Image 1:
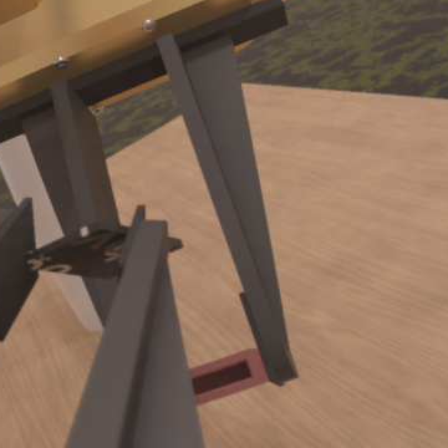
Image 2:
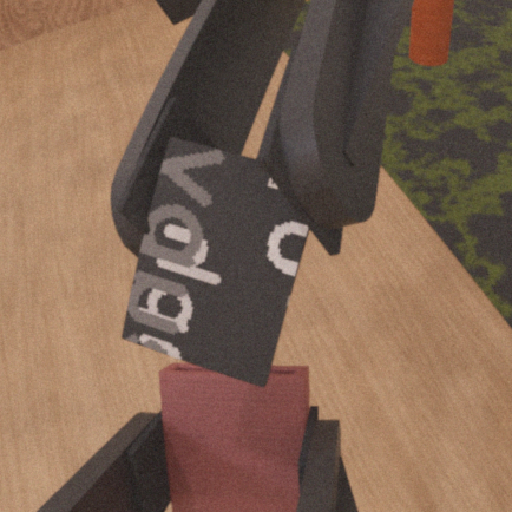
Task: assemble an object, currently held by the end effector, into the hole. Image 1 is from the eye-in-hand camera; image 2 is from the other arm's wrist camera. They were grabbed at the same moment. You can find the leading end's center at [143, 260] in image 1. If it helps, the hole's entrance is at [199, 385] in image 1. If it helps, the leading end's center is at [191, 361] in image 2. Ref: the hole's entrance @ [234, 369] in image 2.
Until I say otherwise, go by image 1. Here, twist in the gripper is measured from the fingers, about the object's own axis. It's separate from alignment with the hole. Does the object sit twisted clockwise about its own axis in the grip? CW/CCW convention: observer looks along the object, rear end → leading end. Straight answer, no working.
No
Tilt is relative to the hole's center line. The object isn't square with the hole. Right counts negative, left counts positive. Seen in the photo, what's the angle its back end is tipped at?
16°
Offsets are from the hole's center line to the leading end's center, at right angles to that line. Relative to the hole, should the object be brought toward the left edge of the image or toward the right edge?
It should be brought toward the right edge.
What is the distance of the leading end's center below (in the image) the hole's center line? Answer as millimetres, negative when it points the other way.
-31
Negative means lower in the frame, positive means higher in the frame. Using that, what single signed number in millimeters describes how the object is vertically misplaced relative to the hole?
+31 mm
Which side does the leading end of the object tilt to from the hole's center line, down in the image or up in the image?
Up
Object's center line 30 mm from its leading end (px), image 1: [63, 245]
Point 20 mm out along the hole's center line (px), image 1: [179, 389]
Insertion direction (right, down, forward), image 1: [0.21, 0.43, 0.88]
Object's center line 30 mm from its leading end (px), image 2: [241, 169]
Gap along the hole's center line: 9 mm
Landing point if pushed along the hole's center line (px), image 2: [195, 418]
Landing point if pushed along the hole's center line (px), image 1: [153, 266]
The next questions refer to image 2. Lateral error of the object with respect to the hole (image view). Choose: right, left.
Left
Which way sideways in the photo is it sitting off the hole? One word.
left
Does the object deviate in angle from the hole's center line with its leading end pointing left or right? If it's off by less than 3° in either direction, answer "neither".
Left
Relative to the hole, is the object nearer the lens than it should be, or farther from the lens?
Nearer
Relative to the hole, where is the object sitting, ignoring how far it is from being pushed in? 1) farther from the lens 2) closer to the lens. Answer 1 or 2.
2
